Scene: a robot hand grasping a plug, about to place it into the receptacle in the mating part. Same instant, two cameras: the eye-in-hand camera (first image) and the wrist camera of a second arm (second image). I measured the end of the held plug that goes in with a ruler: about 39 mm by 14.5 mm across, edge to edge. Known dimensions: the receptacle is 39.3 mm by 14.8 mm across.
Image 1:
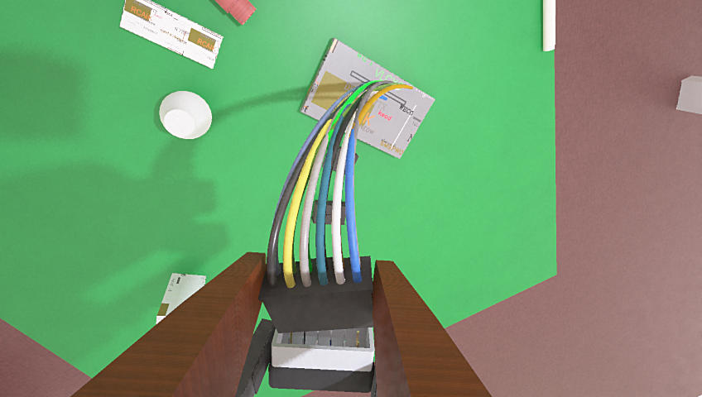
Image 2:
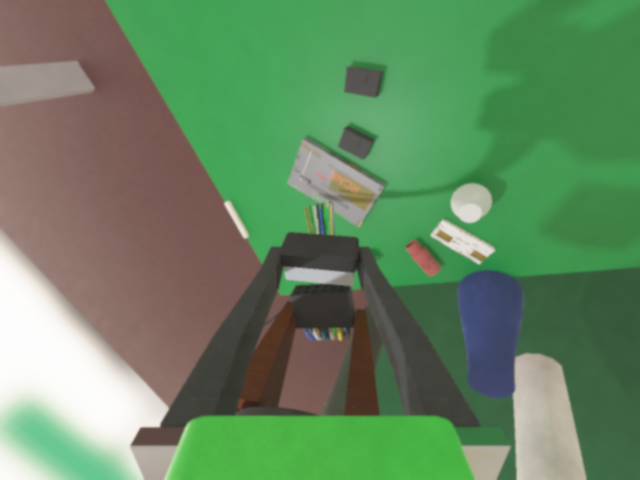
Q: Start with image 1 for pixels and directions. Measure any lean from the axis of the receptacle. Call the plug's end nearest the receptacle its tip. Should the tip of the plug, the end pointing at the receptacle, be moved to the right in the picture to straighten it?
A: No

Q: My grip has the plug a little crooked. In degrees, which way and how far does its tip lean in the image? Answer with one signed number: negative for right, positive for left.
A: -11°

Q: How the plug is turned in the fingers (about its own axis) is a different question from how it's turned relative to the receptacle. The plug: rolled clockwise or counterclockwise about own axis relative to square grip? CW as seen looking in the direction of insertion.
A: Counterclockwise

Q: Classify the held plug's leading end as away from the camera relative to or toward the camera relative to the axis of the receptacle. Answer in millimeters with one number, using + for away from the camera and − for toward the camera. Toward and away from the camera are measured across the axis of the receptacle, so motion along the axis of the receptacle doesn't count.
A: -2.9

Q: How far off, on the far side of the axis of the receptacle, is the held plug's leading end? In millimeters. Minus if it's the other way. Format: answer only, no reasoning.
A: -2.9

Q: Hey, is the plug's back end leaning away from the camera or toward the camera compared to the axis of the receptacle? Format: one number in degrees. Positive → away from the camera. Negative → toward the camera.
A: -17

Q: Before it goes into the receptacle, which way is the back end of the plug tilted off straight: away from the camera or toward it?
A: The back end is tilted 17° toward the camera.
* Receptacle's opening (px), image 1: (324, 332)
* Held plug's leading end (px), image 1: (327, 313)
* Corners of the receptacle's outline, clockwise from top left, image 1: (282, 317), (368, 322), (370, 348), (276, 343)
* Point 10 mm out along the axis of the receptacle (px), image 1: (325, 314)
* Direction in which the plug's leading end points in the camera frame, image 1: [0.11, 0.77, 0.63]
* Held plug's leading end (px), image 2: (320, 288)
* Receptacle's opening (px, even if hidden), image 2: (321, 272)
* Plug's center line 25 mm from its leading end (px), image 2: (326, 320)
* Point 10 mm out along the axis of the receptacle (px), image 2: (321, 282)
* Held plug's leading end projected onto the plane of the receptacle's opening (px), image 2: (319, 275)
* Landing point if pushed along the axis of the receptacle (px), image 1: (325, 337)
